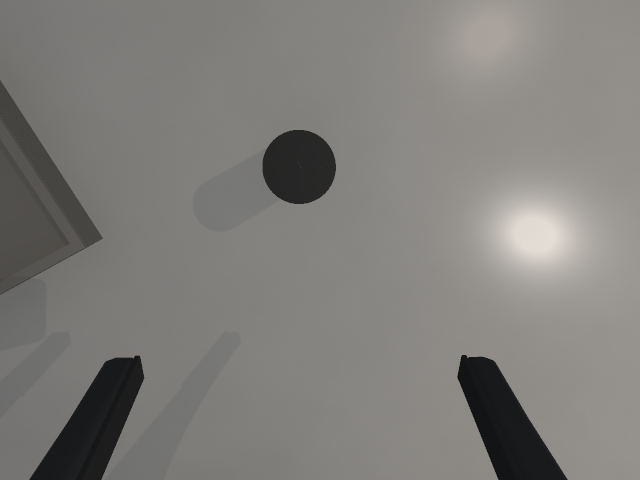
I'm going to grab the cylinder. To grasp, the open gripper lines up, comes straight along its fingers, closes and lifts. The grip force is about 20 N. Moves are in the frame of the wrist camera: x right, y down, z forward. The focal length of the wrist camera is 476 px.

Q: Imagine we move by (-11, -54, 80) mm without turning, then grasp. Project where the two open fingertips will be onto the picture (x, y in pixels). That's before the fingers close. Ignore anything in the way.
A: (192, 167) and (370, 169)

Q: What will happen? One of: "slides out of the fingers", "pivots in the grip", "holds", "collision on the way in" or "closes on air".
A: holds
